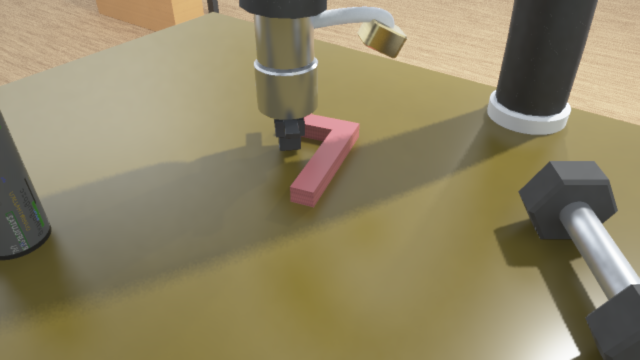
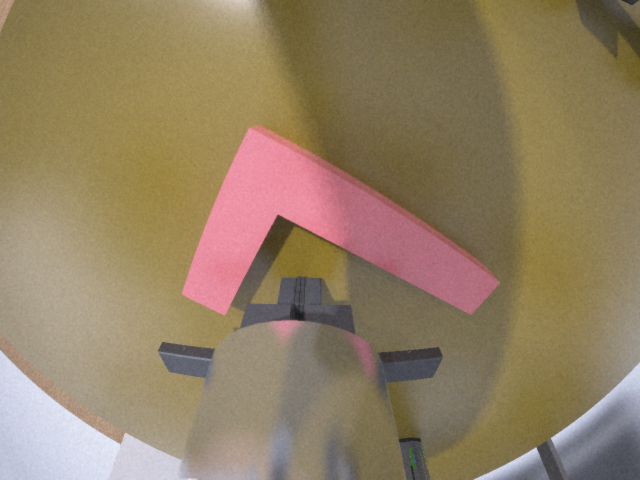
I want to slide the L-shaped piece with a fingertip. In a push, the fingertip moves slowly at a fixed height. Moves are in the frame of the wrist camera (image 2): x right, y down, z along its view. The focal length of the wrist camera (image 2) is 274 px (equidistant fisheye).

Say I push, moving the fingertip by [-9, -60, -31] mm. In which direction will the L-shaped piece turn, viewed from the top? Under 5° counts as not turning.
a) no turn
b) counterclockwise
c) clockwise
c

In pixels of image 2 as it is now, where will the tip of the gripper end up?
[272, 154]

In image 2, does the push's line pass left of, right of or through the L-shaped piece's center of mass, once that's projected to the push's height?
Left of it

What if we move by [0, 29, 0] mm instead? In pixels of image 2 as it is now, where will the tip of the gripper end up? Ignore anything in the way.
[302, 350]
